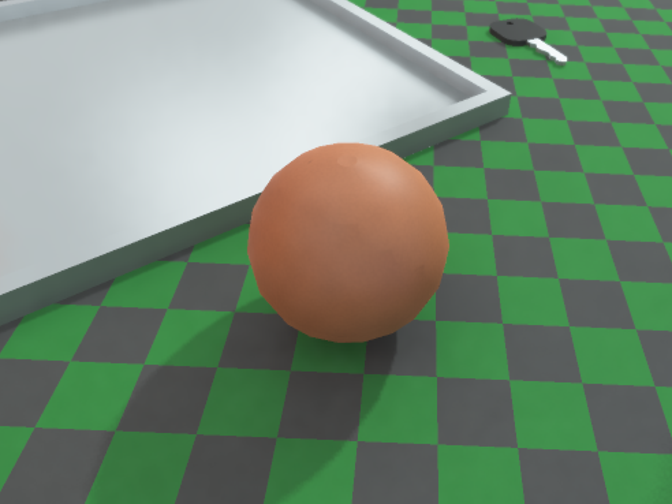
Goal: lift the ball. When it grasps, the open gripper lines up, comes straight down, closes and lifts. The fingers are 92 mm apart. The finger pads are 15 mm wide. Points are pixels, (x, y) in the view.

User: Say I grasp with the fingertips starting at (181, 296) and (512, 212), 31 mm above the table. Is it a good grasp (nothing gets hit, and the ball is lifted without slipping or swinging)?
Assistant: Yes
